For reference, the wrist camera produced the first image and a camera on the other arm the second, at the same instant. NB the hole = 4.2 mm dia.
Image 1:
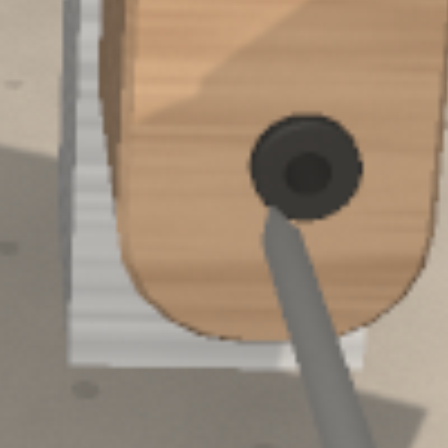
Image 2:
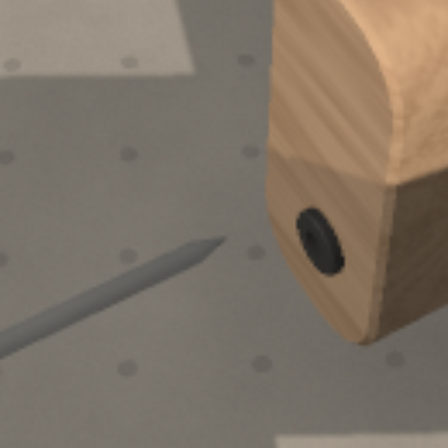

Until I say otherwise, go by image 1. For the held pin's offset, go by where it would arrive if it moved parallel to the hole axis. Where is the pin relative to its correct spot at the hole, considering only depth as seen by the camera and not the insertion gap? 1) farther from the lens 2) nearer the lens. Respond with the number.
2

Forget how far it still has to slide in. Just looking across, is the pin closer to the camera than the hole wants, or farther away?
closer

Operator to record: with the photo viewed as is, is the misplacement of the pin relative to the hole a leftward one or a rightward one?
Leftward

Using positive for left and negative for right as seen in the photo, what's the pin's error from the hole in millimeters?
+4 mm
